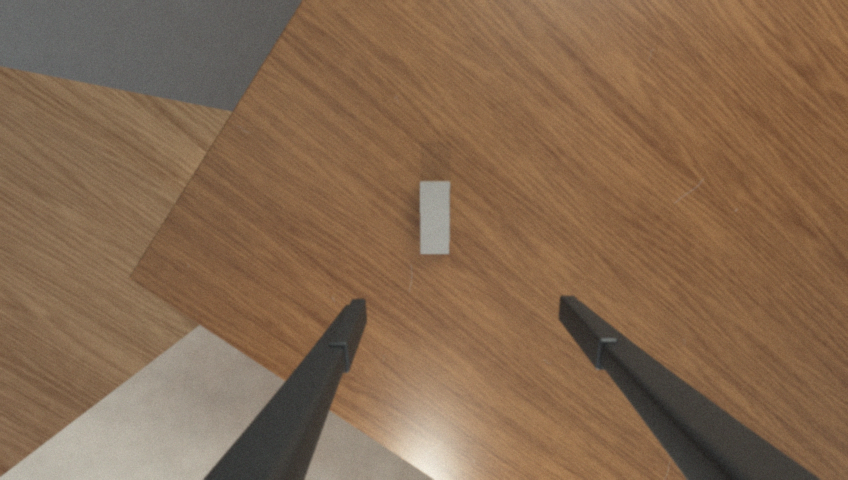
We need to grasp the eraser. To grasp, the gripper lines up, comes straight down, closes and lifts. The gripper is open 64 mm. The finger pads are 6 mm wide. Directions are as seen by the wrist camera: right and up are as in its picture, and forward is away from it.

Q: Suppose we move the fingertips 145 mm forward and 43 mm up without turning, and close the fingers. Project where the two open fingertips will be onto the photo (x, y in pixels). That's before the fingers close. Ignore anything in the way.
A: [398, 213] and [484, 211]

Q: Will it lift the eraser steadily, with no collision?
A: No.
